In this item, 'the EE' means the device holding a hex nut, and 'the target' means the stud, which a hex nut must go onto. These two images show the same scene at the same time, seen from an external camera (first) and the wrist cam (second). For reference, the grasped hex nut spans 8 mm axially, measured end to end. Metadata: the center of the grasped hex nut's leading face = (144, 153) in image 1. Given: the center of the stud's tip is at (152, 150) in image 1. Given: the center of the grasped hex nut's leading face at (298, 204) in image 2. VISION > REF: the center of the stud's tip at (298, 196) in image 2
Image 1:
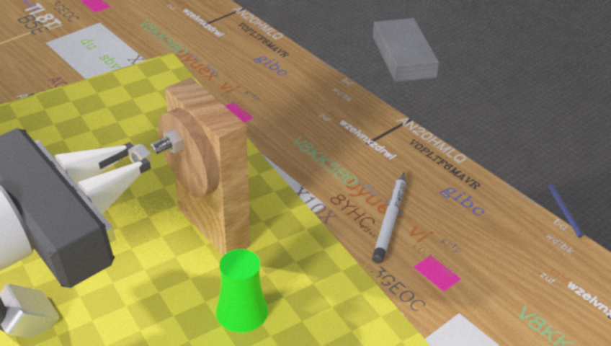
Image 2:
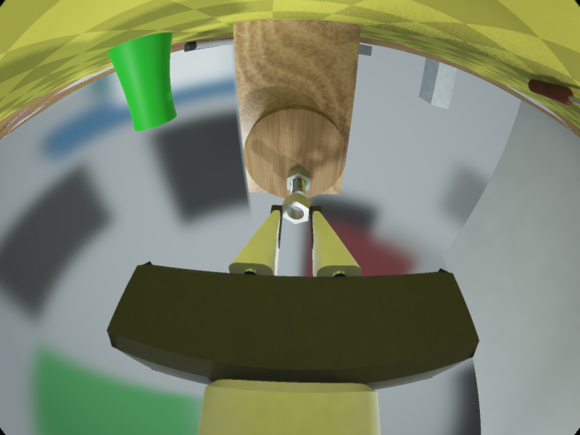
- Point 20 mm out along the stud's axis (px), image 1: (129, 160)
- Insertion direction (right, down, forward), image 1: [0.79, -0.40, 0.47]
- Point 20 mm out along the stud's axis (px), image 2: (298, 217)
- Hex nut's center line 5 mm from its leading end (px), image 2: (296, 209)
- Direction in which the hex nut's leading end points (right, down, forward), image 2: [0.24, -0.66, 0.72]
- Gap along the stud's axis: 7.2 mm
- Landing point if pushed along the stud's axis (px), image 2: (298, 197)
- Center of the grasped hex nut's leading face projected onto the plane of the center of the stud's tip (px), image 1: (152, 149)

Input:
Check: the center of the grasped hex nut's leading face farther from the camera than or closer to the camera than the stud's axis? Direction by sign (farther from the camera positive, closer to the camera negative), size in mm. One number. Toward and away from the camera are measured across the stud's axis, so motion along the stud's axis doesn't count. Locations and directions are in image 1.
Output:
-0.2

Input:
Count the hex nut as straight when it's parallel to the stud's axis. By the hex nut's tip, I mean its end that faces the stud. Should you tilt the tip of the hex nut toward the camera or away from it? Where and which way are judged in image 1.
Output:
toward

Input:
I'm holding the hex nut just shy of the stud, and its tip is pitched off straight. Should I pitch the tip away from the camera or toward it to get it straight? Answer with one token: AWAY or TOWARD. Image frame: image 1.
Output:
TOWARD
